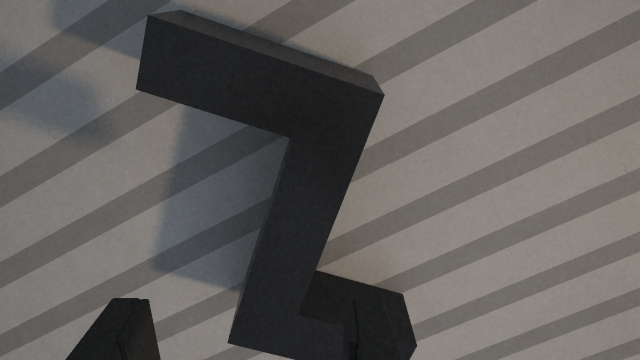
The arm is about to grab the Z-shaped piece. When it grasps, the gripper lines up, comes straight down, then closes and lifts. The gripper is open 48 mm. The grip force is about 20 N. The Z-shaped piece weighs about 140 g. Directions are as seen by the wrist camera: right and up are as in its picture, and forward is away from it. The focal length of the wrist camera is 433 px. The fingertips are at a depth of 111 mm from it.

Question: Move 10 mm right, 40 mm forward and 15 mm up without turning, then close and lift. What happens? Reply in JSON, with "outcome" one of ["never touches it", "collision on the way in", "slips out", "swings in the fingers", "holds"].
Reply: {"outcome": "never touches it"}
